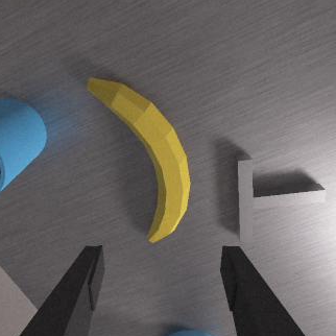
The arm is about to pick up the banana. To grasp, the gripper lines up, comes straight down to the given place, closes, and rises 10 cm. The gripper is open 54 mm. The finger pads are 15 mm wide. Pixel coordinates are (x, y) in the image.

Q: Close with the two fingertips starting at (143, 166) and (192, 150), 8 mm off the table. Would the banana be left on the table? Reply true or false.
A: false
